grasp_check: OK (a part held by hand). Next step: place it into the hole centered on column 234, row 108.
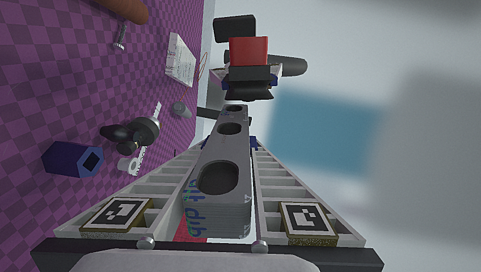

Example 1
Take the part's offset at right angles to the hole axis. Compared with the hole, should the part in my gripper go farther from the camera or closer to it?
It should go farther from the camera.
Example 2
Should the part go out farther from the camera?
Yes
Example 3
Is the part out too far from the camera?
No
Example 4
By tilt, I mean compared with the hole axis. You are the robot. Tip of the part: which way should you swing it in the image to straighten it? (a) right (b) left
b
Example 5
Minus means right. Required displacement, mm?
16 mm
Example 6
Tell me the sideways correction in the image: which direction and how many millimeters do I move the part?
Left, 16 mm
